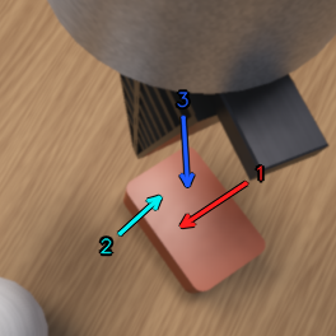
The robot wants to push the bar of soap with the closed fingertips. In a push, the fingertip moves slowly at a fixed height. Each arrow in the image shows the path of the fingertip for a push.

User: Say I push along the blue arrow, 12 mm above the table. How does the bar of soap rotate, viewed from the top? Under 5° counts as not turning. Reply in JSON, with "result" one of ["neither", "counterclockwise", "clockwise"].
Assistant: {"result": "neither"}
